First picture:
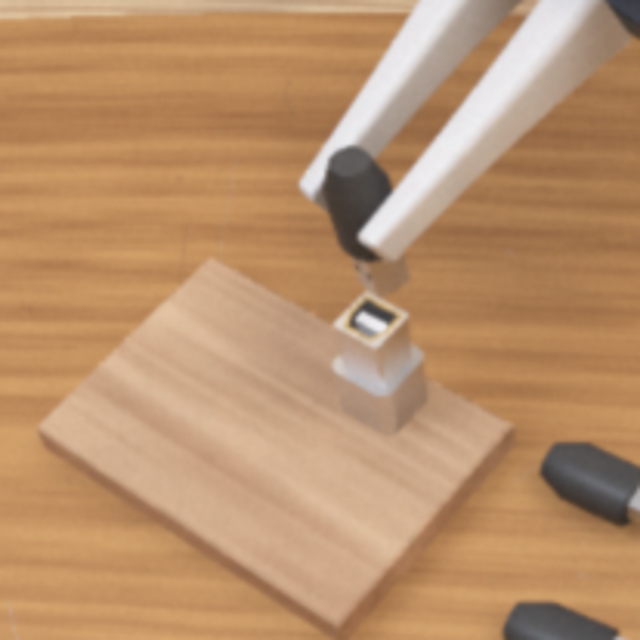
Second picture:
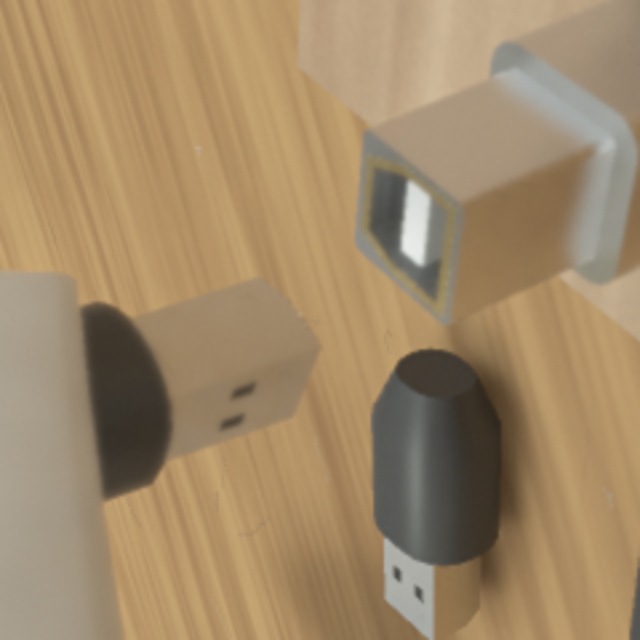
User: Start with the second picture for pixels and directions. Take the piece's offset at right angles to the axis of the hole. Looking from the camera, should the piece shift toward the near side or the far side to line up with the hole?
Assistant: Near side

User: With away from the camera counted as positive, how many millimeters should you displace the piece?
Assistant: -1.2 mm

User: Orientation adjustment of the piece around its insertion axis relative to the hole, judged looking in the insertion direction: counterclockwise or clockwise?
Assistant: counterclockwise

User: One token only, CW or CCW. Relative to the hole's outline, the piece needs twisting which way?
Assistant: CCW

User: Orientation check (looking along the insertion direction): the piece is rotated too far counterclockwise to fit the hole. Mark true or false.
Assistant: False

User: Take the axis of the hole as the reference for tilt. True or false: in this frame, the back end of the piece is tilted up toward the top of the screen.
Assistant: True

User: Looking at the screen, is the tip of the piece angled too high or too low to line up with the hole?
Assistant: Too low

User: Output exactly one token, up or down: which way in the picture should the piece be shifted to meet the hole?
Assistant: up
